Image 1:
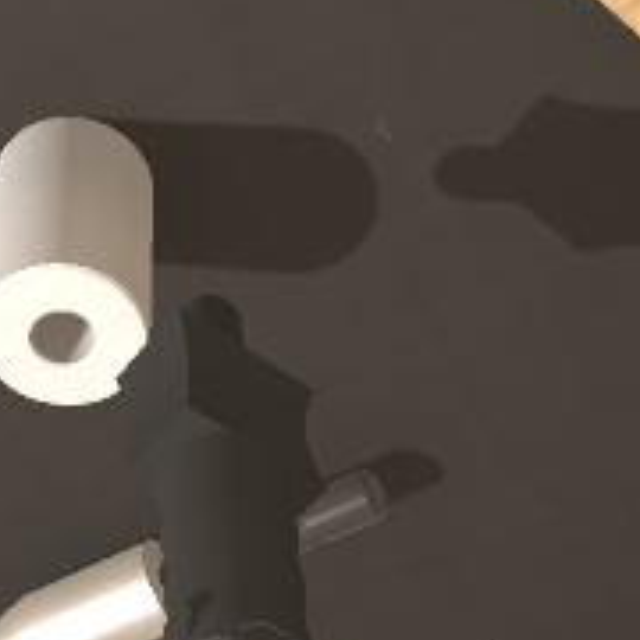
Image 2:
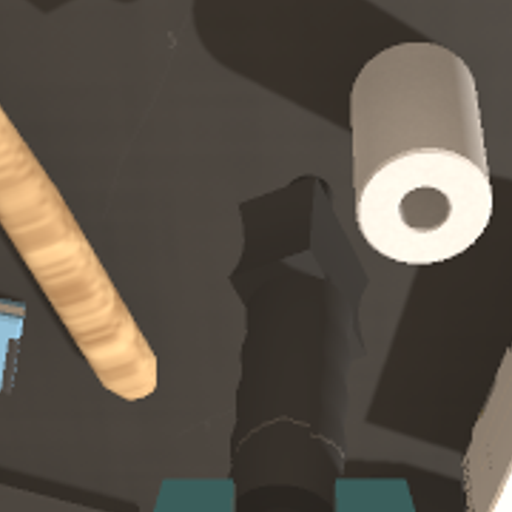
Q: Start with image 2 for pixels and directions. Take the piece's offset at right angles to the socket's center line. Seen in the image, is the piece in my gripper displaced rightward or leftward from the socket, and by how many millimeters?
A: Leftward, 13.9 mm

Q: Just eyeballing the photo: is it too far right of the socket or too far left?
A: It's too far left.

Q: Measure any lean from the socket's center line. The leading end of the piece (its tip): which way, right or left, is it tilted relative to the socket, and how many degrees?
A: Right, 3.0°

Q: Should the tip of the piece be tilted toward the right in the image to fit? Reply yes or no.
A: no

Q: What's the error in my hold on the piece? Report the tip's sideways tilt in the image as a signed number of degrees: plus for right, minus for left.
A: 3.0°

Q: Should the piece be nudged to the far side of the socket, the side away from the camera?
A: Yes

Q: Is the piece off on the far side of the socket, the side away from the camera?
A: No
